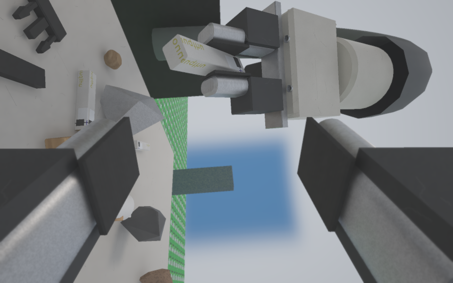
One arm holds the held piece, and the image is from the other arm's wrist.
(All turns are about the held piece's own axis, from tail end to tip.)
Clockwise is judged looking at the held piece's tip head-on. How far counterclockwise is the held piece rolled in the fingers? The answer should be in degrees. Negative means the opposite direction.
19.2
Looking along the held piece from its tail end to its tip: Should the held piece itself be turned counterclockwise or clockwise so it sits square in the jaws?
counterclockwise
